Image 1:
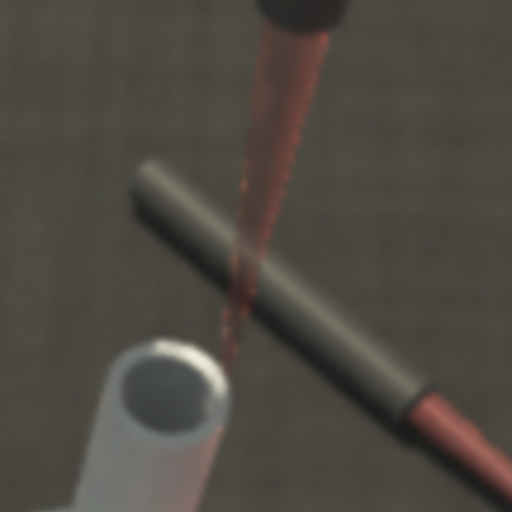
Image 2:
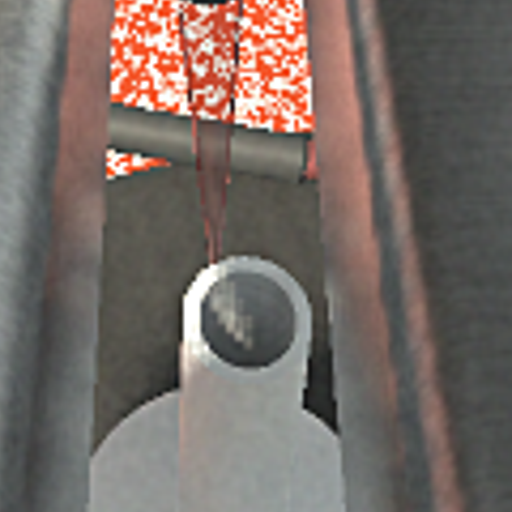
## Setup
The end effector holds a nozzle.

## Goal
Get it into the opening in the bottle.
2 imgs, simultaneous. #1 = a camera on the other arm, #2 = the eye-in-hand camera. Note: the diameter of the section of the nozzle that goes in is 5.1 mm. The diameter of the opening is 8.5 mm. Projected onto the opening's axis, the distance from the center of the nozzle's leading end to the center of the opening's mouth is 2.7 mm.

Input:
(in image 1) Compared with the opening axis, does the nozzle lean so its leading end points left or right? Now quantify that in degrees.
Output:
Right, 3.8°

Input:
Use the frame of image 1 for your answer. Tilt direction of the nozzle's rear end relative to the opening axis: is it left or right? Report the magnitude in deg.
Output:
Left, 3.8°

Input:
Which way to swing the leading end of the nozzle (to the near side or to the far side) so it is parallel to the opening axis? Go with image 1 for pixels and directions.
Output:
Far side

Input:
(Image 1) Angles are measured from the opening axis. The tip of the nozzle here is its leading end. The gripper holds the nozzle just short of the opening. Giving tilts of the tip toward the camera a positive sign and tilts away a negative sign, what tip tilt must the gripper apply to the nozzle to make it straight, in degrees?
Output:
-2.7°

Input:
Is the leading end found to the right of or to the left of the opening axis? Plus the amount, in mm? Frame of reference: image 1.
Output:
Right, 4 mm

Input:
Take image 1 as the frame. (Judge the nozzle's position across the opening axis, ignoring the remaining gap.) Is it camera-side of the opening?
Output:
No.

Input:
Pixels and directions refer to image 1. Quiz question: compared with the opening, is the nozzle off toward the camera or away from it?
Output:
Away from it
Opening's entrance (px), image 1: (167, 394)
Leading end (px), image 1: (224, 369)
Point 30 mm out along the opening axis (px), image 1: (228, 190)
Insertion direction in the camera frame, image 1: [-0.16, 0.57, 0.80]
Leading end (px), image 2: (214, 258)
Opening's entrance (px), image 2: (247, 318)
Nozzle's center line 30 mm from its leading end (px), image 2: (211, 80)
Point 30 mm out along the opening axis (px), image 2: (264, 122)
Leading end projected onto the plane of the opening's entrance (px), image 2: (213, 274)
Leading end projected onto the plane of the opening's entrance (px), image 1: (219, 385)
